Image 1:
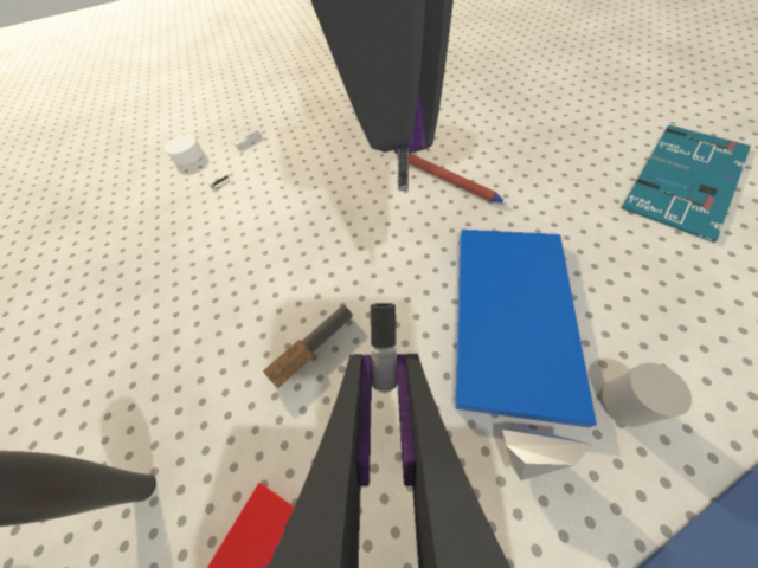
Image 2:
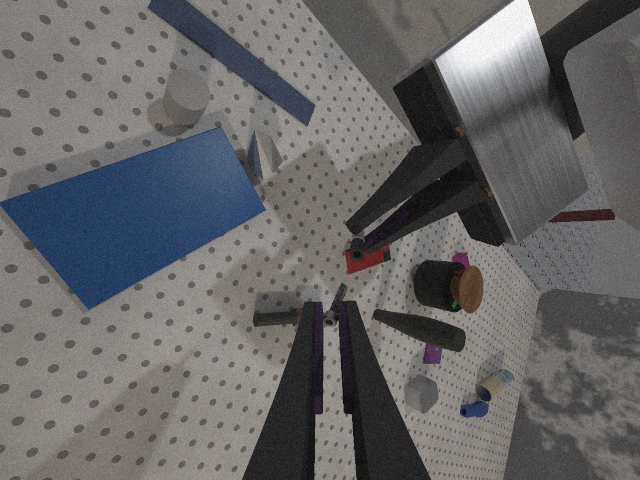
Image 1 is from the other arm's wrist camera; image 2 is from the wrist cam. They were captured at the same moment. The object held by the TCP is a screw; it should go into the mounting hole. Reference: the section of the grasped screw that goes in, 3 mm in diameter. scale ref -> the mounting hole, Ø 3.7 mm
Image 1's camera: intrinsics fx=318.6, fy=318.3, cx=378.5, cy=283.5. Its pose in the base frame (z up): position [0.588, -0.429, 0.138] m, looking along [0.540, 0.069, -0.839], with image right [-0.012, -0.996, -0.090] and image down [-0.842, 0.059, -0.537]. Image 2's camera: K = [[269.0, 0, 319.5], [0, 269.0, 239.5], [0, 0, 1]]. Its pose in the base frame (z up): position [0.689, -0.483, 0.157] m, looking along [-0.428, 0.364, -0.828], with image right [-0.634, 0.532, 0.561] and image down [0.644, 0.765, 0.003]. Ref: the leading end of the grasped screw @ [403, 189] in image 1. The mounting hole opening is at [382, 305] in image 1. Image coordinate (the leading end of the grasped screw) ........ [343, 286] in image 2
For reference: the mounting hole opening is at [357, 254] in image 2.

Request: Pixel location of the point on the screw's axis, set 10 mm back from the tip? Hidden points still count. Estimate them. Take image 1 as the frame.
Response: [403, 152]
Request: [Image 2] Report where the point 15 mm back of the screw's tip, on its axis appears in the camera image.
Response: [330, 318]
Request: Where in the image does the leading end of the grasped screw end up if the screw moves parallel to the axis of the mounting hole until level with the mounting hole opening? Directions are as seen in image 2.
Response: [348, 246]
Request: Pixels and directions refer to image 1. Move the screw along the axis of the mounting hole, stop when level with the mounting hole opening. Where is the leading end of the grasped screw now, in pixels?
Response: [404, 303]
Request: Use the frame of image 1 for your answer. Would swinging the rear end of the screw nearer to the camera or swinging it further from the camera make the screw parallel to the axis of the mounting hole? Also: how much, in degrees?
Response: Nearer, 14°
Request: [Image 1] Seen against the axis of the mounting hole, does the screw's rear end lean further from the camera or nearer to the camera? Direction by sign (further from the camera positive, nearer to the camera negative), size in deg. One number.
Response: 14
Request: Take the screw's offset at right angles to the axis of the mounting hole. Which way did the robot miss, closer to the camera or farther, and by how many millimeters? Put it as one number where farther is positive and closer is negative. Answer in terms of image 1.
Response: +1 mm
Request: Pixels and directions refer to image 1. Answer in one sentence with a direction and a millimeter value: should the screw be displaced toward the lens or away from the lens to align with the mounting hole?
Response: It should be displaced 1 mm toward the lens.
